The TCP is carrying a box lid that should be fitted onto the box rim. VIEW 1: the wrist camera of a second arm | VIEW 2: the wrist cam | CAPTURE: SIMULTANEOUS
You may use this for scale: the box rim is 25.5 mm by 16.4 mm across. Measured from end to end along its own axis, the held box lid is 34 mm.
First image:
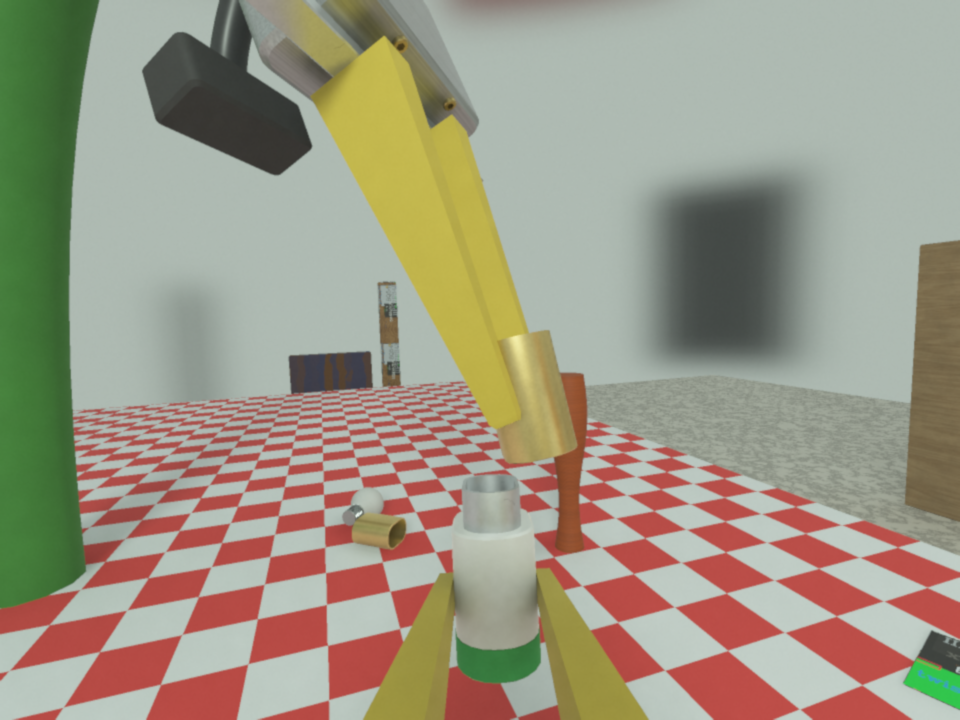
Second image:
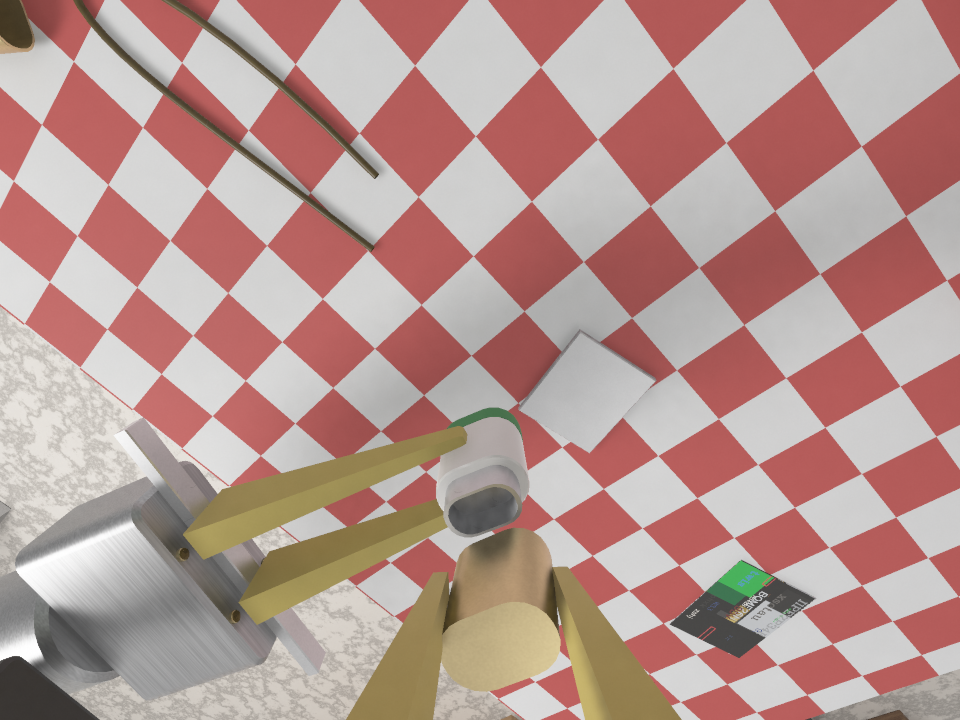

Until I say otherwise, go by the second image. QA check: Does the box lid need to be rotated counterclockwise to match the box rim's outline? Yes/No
No

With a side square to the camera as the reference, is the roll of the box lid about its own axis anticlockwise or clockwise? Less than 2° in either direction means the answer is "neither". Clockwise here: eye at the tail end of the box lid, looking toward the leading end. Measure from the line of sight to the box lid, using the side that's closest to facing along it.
Anticlockwise

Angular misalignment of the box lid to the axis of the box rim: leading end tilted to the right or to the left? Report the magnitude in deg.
4° right

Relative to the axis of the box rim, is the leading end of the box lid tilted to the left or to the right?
Right

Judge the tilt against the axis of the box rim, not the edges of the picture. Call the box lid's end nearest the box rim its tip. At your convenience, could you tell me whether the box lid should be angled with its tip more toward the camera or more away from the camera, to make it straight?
Toward

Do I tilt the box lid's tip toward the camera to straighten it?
Yes.

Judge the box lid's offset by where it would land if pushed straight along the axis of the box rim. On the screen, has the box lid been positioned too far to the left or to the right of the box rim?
It has been positioned too far to the right.

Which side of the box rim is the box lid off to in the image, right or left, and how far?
Right, 5.9 mm

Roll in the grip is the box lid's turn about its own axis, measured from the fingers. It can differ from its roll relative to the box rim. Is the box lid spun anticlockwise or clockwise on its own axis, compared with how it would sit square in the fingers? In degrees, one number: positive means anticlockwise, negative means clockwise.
24

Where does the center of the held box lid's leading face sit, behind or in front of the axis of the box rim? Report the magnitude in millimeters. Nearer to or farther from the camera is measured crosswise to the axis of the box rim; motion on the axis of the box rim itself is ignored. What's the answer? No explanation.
13.5 mm behind

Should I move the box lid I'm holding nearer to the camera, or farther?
I should move it nearer.
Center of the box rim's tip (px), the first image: [490, 482]
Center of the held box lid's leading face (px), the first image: [538, 450]
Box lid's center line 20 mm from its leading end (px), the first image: [522, 385]
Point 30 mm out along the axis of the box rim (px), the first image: [485, 381]
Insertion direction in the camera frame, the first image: [0.05, 1.00, -0.04]
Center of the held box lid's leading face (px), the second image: [503, 564]
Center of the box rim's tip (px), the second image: [482, 511]
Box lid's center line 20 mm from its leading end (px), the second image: [501, 608]
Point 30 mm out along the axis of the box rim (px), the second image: [483, 584]
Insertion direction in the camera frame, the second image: [0.00, -0.34, 0.94]
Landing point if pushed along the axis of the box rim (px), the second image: [502, 544]
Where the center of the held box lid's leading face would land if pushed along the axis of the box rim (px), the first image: [539, 480]
